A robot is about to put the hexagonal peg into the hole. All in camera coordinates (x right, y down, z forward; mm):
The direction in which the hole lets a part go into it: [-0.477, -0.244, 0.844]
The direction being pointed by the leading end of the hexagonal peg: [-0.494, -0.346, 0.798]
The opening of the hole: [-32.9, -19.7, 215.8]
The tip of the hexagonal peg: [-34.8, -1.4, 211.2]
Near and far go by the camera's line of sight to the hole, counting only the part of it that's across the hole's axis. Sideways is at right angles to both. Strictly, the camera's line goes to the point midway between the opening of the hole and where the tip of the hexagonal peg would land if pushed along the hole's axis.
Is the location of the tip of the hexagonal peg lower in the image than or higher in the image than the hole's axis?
Lower
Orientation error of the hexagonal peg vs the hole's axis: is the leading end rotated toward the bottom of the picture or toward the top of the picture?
Up
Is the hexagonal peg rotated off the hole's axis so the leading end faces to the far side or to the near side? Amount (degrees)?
Near side, 5°
